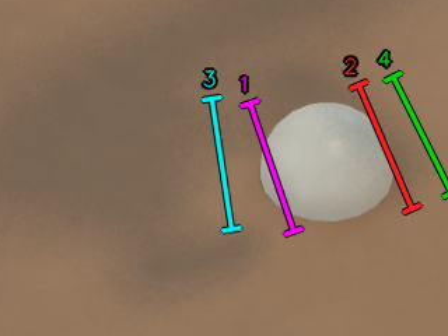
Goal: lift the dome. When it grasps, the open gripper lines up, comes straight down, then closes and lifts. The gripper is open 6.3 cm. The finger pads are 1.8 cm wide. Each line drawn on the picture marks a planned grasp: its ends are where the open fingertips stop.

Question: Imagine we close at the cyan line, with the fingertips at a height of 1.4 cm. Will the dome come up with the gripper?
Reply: No.
